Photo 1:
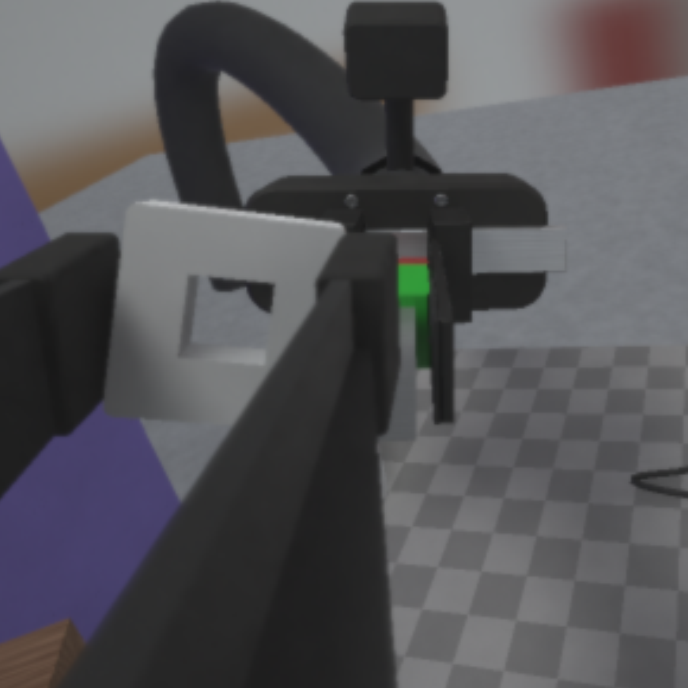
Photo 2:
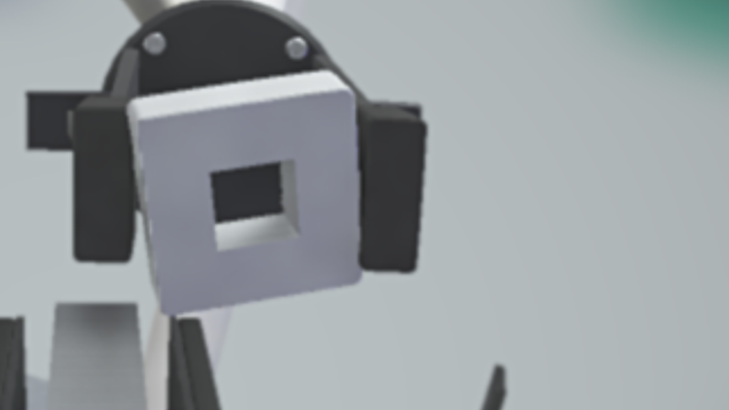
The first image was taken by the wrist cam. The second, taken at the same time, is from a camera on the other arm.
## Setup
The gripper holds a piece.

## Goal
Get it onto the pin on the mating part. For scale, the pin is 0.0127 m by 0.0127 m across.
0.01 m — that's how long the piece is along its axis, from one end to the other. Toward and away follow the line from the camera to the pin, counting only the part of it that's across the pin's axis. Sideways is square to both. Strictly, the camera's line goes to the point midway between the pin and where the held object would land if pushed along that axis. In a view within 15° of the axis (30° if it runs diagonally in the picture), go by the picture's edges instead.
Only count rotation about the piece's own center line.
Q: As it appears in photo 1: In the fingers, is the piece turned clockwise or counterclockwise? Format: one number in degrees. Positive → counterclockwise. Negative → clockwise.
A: -8
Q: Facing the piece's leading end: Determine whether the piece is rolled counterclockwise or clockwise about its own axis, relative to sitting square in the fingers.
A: counterclockwise
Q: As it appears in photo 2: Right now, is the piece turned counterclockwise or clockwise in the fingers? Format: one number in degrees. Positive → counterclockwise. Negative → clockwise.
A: 8
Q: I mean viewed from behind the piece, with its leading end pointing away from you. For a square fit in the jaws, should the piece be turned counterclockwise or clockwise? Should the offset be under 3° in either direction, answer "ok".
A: counterclockwise
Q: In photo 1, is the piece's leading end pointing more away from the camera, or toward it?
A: away
